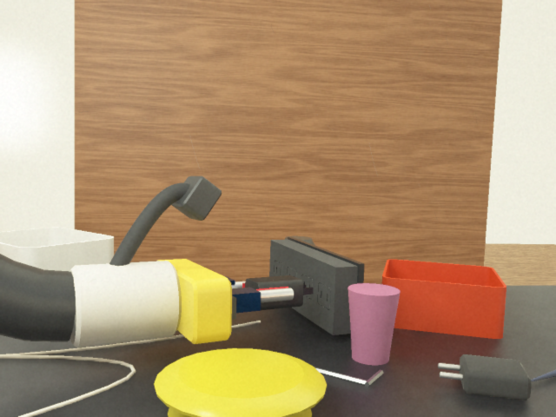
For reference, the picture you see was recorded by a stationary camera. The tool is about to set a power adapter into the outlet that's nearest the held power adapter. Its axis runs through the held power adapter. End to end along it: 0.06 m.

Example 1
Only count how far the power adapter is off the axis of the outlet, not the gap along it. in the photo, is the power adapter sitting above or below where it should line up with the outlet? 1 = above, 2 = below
1
